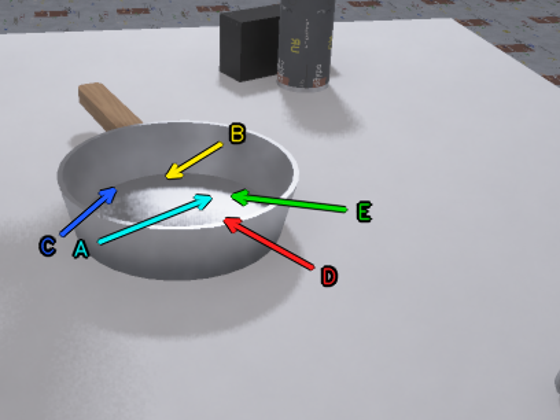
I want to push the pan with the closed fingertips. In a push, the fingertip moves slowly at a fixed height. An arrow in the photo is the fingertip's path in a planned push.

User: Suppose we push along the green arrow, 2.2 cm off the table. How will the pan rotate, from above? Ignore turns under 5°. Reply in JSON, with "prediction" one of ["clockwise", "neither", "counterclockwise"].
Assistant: {"prediction": "neither"}
